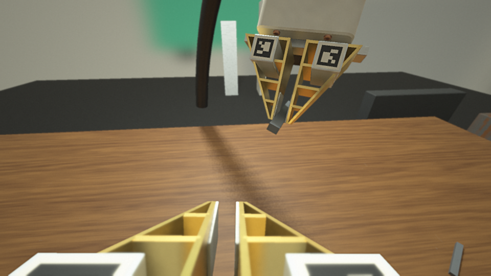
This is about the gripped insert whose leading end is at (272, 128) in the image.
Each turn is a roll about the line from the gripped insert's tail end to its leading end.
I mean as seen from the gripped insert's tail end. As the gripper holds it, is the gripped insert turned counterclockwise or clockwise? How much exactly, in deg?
Counterclockwise, 15.7°

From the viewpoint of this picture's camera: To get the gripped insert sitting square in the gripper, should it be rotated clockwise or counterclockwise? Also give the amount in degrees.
Counterclockwise, 15.7°

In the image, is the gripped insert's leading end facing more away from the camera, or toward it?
Toward
